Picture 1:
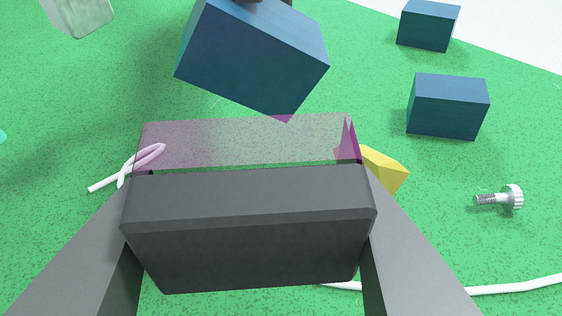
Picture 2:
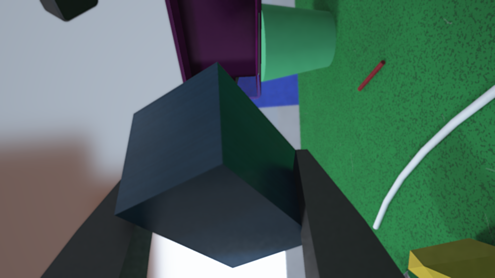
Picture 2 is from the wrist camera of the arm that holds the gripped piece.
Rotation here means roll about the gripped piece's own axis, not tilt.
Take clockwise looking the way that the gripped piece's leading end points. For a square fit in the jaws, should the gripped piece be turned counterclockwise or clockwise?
clockwise
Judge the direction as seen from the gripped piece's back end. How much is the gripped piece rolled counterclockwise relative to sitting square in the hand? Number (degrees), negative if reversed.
31
